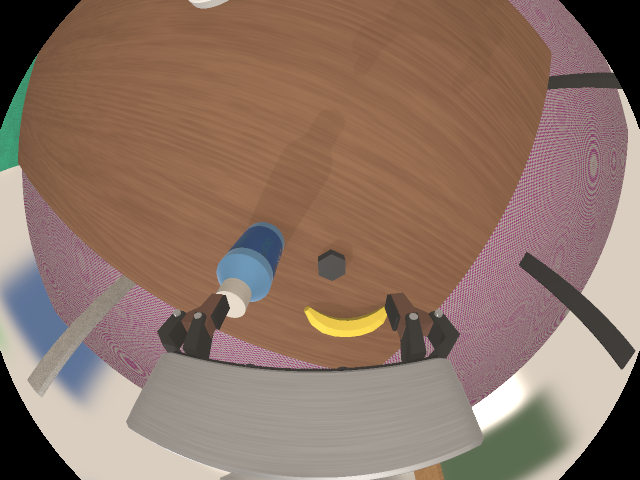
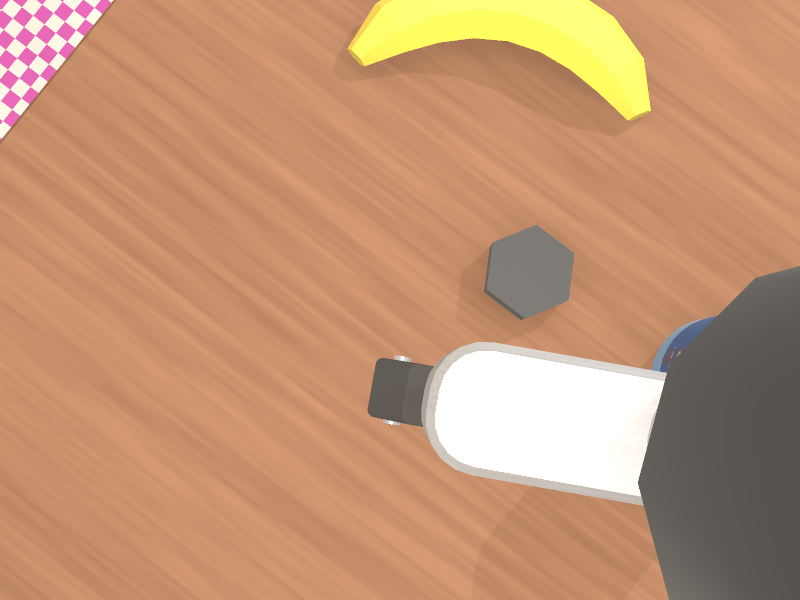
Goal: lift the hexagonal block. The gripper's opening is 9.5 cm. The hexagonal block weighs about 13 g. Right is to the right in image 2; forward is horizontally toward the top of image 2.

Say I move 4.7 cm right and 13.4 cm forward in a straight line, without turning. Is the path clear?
Yes
